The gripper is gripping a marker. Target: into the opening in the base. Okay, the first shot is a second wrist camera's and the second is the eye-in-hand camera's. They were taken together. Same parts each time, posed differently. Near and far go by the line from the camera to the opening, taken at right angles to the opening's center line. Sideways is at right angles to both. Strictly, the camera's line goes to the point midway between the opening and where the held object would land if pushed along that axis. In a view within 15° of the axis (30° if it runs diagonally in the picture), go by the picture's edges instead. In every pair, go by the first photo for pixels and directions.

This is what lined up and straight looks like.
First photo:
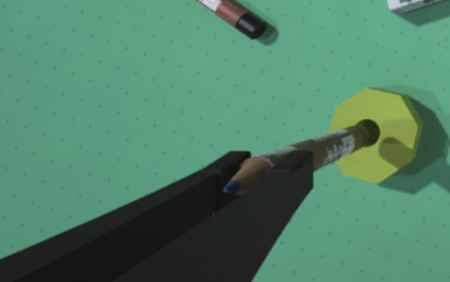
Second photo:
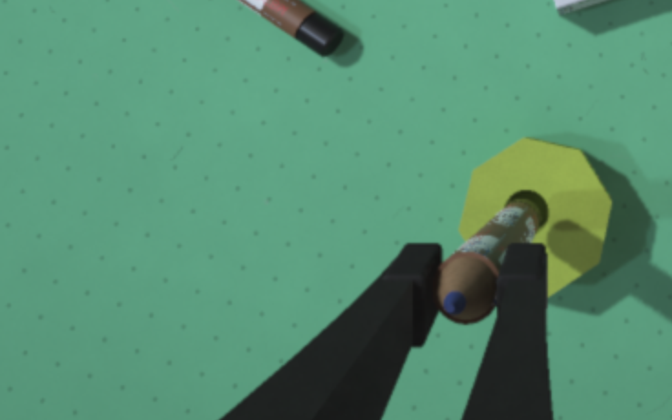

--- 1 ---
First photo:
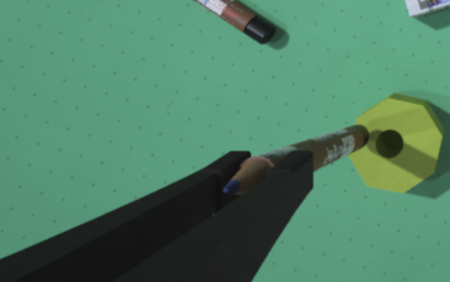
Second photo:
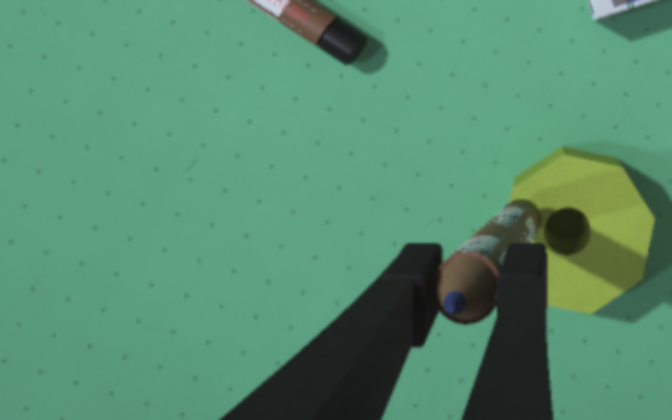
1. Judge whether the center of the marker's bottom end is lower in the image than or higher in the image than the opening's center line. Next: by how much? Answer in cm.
Higher, 0.7 cm

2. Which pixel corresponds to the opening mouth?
(389, 143)

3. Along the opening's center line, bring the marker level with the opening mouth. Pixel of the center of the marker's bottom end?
(362, 132)

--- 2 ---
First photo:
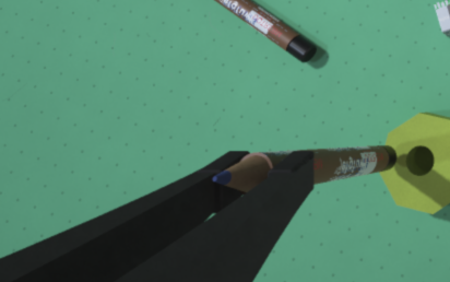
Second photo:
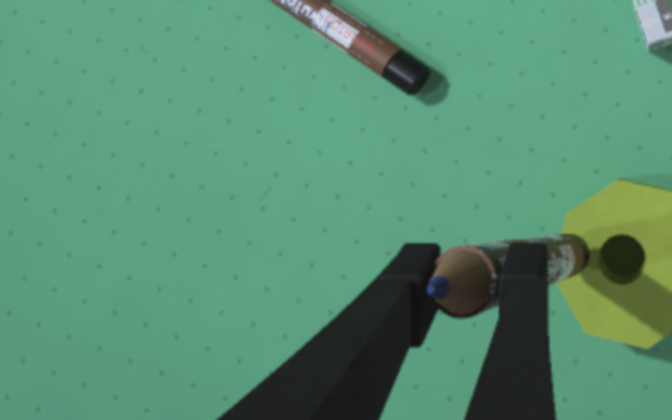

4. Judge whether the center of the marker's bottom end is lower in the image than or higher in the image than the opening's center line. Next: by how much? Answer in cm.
Higher, 0.3 cm

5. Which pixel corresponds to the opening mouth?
(420, 160)

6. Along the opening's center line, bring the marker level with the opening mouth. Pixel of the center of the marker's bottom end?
(391, 155)

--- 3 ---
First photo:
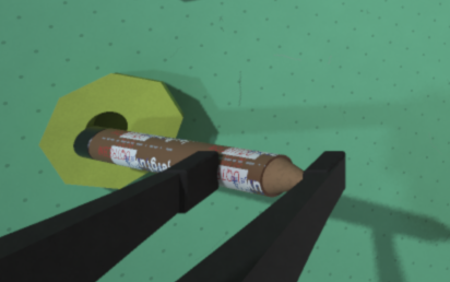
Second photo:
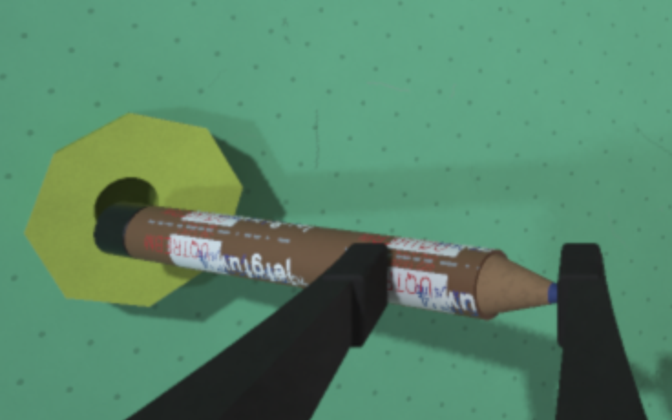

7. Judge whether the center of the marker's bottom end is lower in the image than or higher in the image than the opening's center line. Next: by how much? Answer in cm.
Lower, 0.3 cm

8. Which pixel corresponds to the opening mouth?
(106, 128)

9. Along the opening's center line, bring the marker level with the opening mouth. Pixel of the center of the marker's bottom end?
(98, 136)

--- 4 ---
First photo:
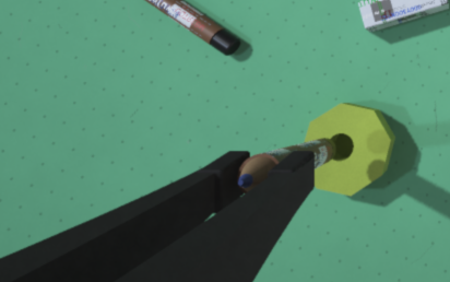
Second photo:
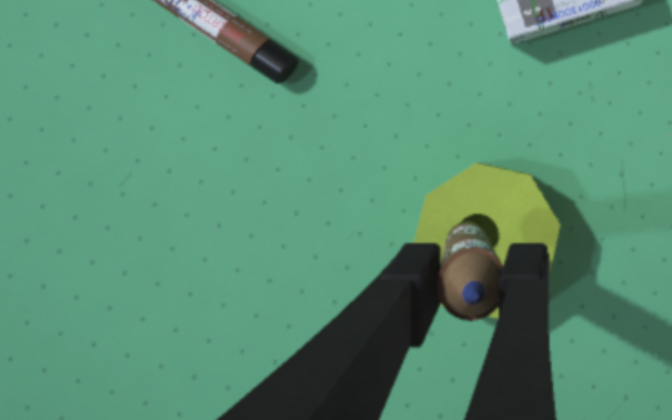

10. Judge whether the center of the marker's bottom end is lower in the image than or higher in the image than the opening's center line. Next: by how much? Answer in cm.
Higher, 0.1 cm

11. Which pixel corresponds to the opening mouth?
(340, 147)

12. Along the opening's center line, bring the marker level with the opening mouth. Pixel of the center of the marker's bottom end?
(337, 144)
